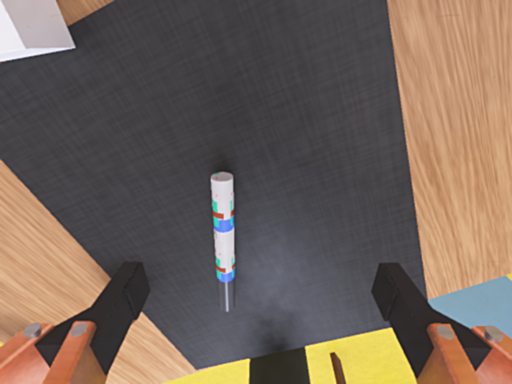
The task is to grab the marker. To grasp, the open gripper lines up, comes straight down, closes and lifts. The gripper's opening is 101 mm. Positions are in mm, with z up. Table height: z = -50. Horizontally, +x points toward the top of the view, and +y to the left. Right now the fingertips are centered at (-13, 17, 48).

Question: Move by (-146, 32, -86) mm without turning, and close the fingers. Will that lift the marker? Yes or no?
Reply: No

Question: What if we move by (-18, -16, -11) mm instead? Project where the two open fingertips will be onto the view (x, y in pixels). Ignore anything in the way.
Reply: (193, 285) and (390, 285)

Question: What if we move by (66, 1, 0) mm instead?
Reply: (104, 131) and (418, 129)

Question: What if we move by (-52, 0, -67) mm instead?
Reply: (193, 257) and (326, 258)

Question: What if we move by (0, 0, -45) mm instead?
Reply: (174, 218) and (346, 219)

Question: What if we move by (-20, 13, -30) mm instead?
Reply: (150, 261) and (324, 262)

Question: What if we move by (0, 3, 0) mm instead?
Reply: (140, 276) and (367, 277)

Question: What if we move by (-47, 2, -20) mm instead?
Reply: (171, 306) and (340, 307)
